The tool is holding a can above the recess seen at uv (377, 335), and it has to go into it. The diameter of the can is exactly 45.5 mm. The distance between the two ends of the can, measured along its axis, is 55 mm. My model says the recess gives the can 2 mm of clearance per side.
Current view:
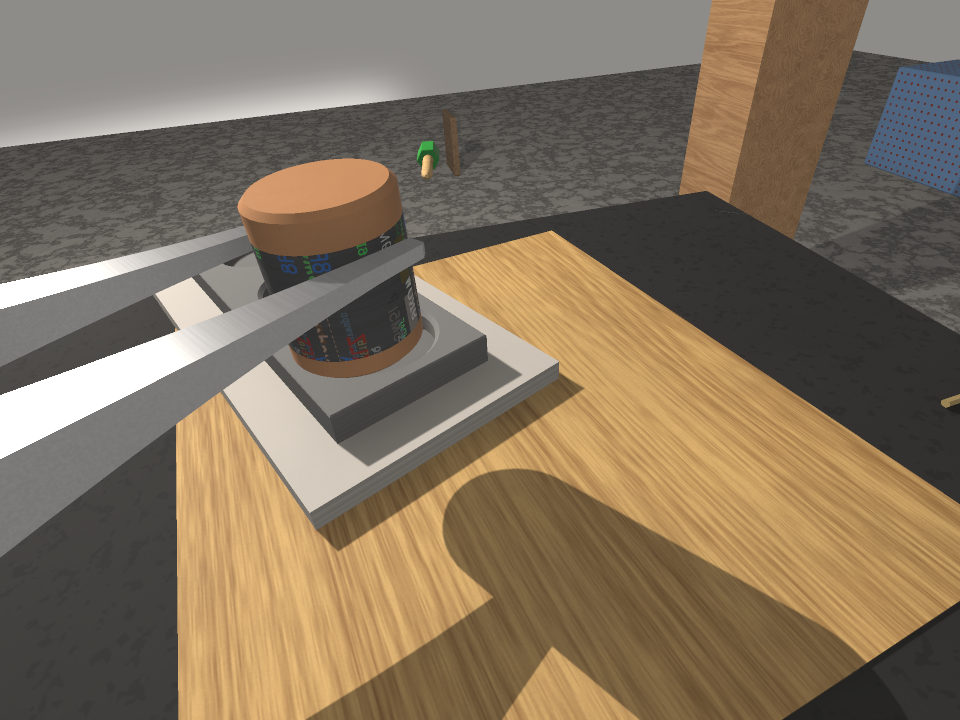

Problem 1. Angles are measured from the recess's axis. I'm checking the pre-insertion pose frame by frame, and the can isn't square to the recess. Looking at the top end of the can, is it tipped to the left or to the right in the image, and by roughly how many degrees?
To the left, about 2°
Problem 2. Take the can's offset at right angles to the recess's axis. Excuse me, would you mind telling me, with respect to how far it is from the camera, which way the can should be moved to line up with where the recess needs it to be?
Farther from the camera
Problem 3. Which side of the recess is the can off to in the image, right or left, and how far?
Left, 7.2 mm
